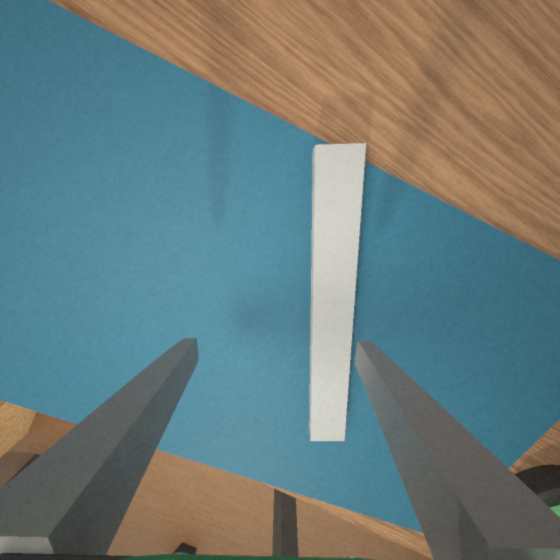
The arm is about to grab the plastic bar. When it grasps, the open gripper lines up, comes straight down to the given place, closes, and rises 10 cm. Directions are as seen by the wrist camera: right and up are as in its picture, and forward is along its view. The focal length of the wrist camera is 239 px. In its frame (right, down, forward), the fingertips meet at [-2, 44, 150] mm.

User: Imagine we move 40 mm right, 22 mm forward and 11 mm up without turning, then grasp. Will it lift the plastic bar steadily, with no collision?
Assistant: No.
